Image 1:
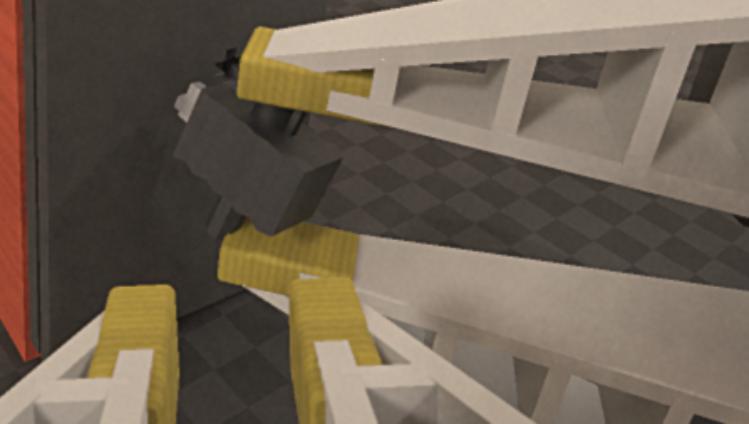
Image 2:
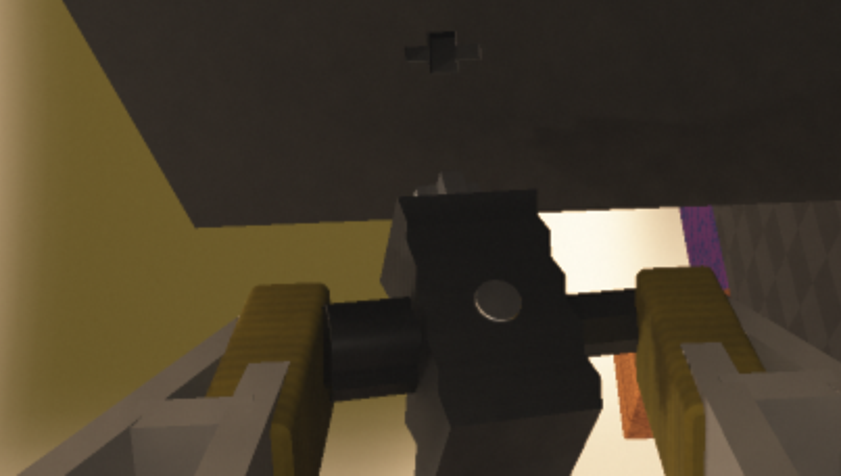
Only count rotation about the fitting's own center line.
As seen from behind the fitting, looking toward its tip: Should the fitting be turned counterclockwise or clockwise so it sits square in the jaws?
Counterclockwise

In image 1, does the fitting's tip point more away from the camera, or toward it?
Away
